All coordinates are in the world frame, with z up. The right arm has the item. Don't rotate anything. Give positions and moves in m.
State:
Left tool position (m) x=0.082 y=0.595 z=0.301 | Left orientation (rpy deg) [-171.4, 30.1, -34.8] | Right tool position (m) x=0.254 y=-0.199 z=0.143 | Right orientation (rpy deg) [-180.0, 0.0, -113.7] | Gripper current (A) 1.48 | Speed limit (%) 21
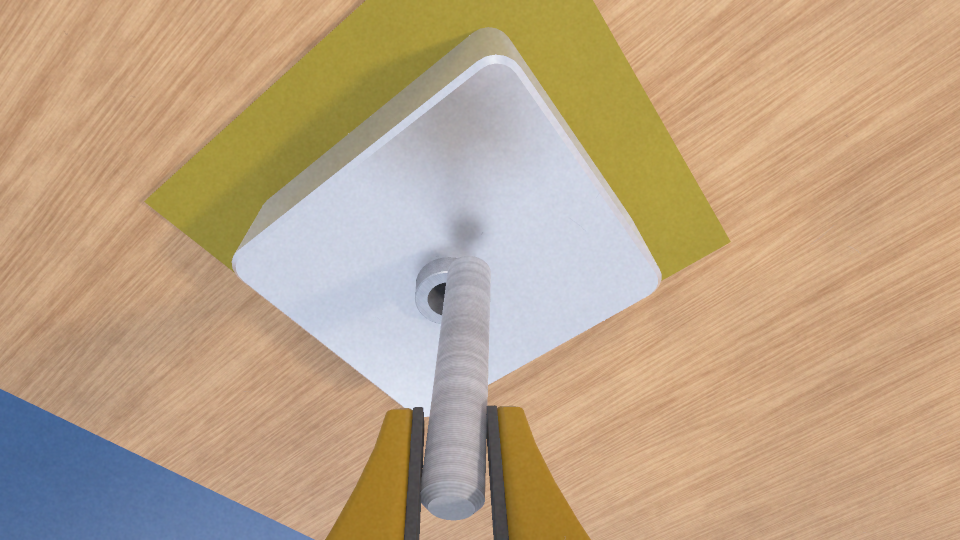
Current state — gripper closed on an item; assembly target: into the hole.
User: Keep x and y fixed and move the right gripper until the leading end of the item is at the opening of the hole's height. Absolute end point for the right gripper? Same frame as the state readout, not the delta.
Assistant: x=0.254 y=-0.199 z=0.141
